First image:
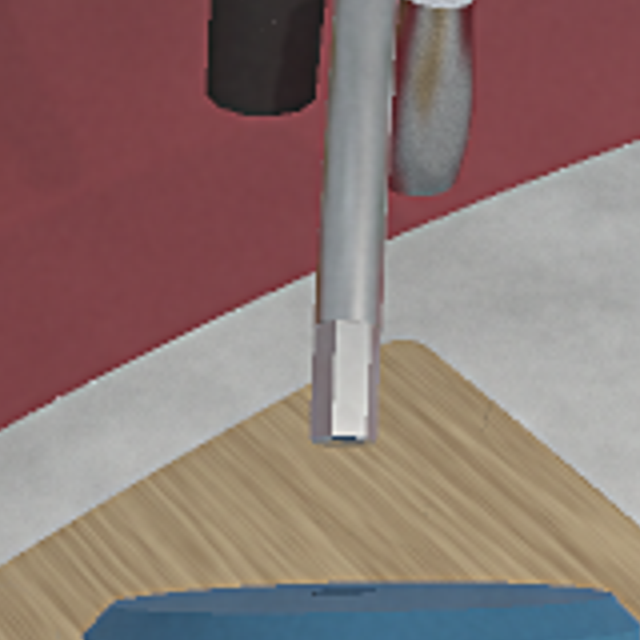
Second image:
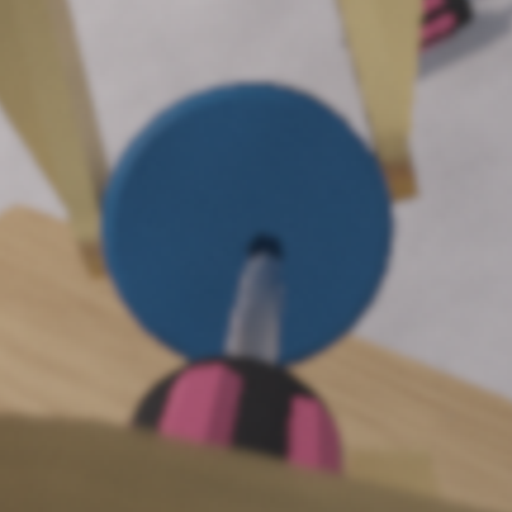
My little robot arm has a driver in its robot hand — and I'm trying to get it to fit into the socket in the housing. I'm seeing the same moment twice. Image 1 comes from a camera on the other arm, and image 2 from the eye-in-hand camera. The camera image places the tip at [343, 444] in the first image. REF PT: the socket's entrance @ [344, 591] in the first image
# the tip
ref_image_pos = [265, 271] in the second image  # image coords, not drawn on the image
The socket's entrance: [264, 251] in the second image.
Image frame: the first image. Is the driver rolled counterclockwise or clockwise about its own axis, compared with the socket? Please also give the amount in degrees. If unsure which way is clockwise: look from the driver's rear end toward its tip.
Hard to tell from this view: probably between 32.0 deg clockwise and 4.0 deg clockwise. I'd look again from closer, or from another side.
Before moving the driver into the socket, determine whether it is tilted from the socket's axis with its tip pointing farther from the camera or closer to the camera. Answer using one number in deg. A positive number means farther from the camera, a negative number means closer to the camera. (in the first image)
-4.0
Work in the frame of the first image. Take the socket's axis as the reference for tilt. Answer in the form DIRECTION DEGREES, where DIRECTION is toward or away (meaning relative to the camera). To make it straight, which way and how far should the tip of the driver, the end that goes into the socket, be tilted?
away 4.0
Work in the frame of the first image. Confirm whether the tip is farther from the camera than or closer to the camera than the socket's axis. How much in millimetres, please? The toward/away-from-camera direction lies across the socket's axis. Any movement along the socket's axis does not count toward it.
1.3 mm farther
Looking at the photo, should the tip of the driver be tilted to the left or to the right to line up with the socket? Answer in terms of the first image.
To the right.
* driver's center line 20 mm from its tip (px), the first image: [353, 216]
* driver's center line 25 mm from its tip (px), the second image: [257, 316]
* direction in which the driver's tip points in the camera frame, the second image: [0.00, -0.36, 0.93]
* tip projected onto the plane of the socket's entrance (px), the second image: [267, 260]
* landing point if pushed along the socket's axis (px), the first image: [344, 590]
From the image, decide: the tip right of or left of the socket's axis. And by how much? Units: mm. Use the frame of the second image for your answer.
0.4 mm right
